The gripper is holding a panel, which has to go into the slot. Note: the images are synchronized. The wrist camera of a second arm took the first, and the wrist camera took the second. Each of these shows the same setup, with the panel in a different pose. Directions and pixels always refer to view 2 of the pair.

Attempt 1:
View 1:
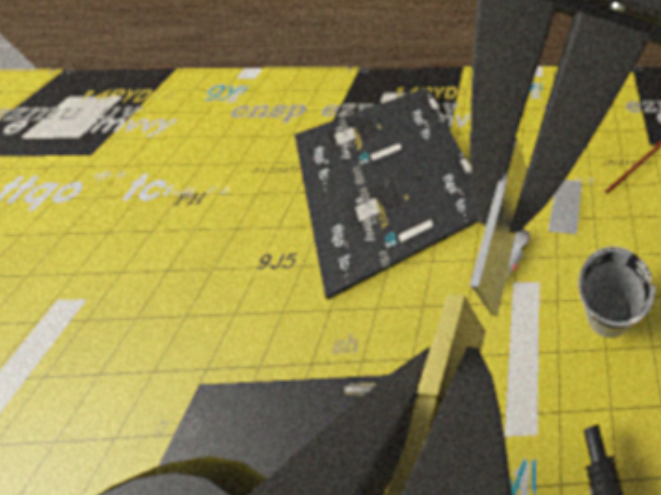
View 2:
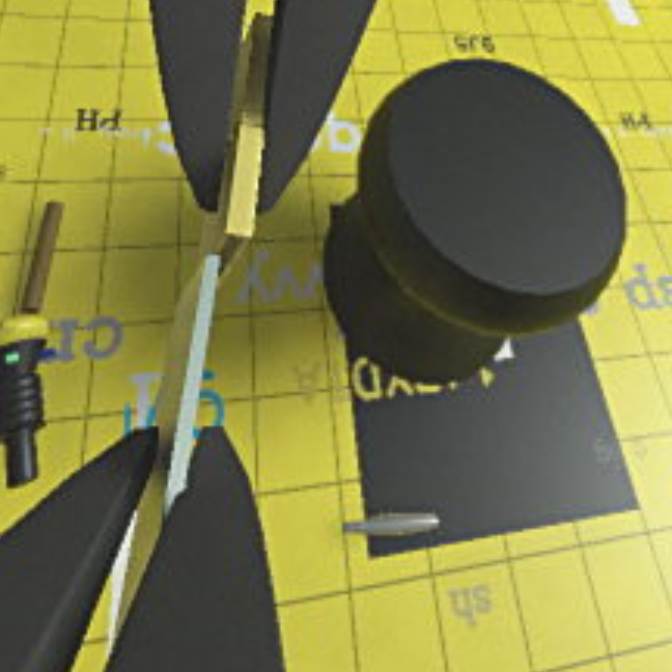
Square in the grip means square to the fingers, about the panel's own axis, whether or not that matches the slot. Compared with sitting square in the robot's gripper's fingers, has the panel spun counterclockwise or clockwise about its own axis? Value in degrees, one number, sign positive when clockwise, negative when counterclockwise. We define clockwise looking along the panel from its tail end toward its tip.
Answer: 24.3
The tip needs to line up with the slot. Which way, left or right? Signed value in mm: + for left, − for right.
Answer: -4.3
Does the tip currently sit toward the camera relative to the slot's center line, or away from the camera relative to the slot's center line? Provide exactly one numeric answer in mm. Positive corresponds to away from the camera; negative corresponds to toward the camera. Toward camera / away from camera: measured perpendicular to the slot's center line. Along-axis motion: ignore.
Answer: -0.1
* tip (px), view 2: x=197, y=280
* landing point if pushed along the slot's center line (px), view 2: x=200, y=260

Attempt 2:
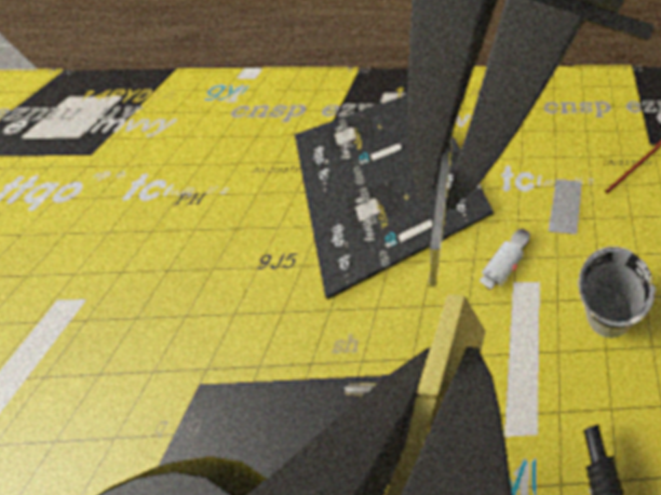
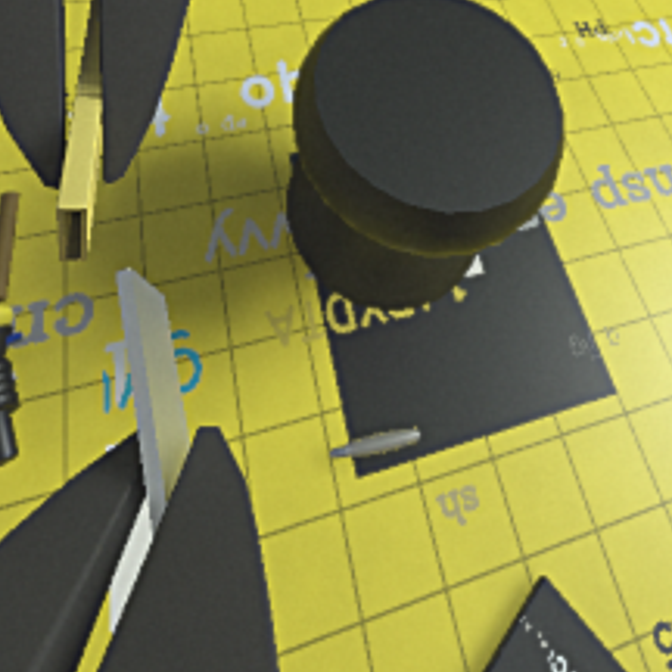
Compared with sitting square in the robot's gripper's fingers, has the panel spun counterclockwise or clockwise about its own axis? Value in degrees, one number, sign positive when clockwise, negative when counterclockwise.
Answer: 1.2
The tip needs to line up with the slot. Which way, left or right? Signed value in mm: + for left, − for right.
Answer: 14.2
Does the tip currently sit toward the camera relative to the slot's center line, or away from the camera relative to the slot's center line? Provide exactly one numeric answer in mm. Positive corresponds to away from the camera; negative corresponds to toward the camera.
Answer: -4.8
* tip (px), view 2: x=141, y=284
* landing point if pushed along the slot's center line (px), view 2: x=146, y=227

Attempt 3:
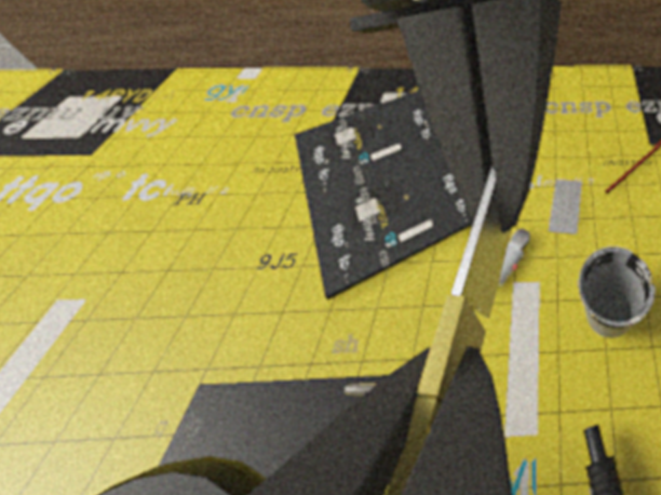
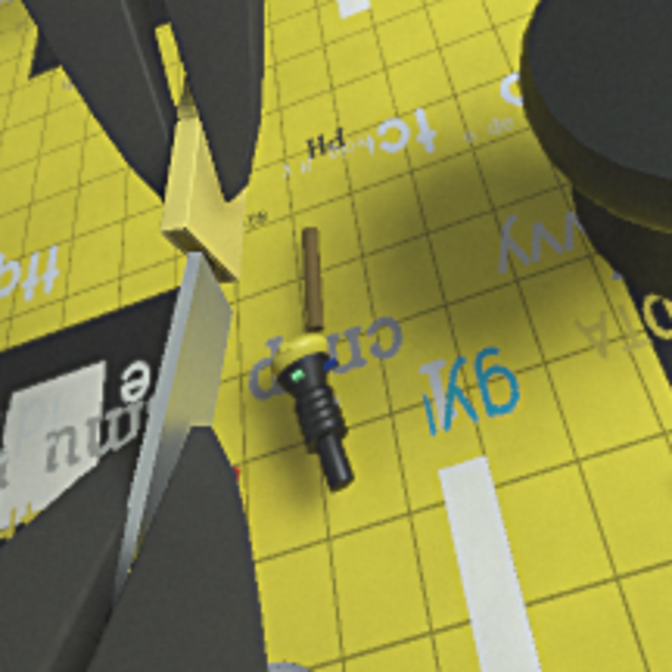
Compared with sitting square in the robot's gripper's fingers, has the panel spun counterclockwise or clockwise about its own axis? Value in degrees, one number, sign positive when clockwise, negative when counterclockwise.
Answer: -4.5
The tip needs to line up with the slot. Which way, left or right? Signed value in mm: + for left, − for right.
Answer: 2.5
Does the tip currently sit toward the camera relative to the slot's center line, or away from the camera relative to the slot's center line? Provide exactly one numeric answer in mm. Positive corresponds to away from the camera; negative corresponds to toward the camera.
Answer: 3.5
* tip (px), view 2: x=212, y=282
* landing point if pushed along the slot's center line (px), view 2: x=214, y=265

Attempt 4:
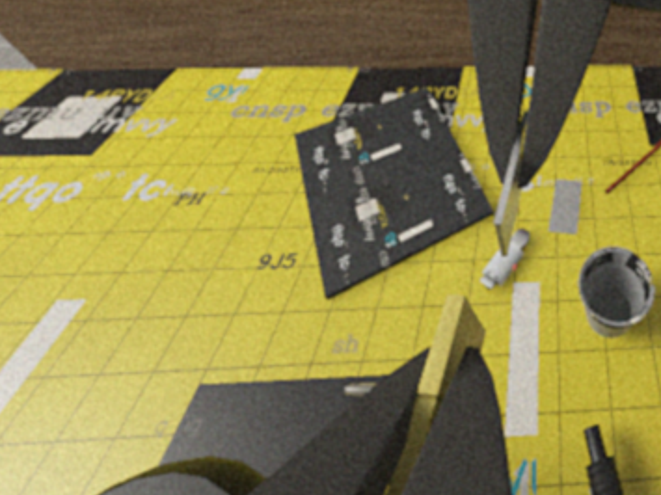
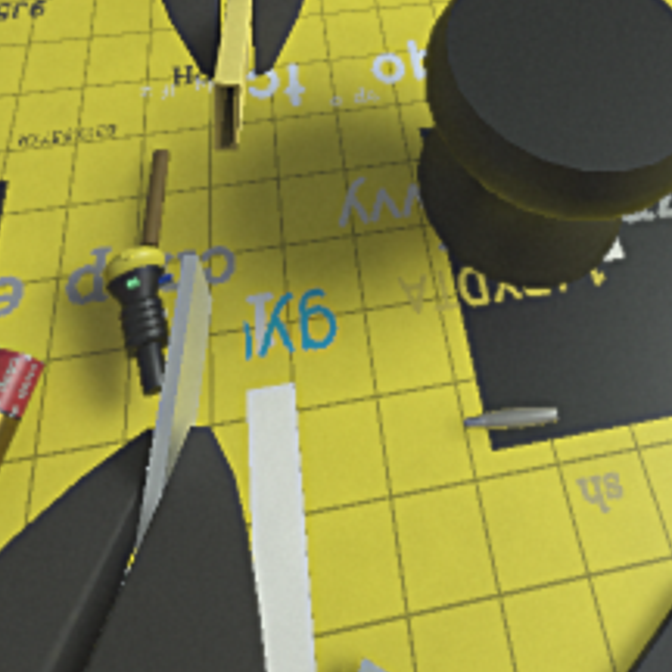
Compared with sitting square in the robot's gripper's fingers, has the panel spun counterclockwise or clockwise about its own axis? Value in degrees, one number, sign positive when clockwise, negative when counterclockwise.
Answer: 4.5
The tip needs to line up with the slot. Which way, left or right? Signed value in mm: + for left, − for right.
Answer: -0.8
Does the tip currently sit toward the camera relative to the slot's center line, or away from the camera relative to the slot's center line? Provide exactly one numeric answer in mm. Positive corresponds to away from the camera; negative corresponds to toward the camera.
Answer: 10.7
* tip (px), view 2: x=199, y=278
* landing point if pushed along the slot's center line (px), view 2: x=219, y=142

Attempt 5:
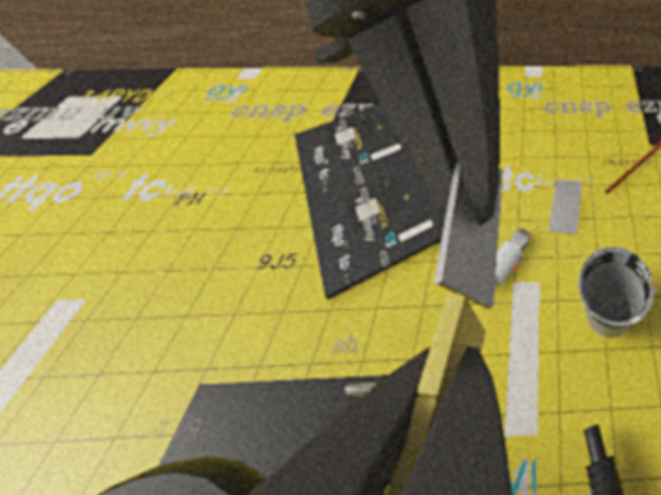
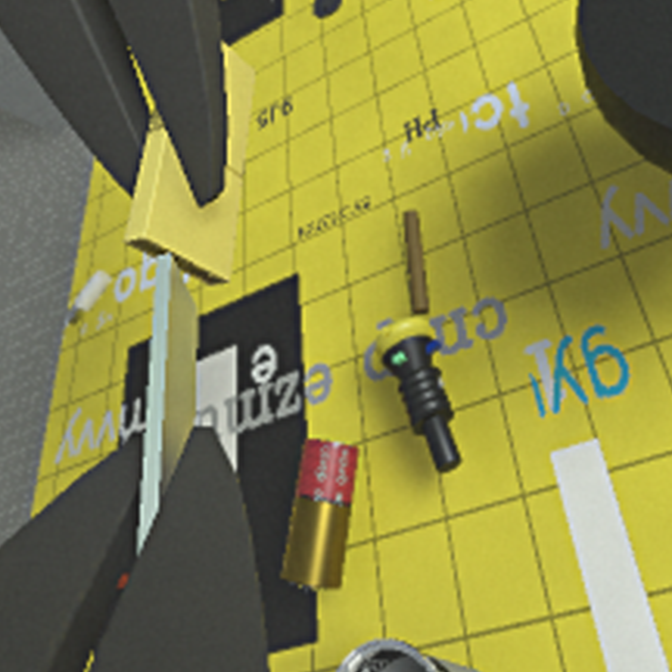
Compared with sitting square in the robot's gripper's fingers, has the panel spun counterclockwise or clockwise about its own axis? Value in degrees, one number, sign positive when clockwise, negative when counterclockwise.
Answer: -0.3
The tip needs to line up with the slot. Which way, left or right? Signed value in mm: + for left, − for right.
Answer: 0.4
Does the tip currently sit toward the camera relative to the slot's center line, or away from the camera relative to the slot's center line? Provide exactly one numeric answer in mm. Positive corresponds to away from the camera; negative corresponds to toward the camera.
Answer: -2.4
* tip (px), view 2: x=178, y=282
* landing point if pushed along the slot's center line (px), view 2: x=182, y=259
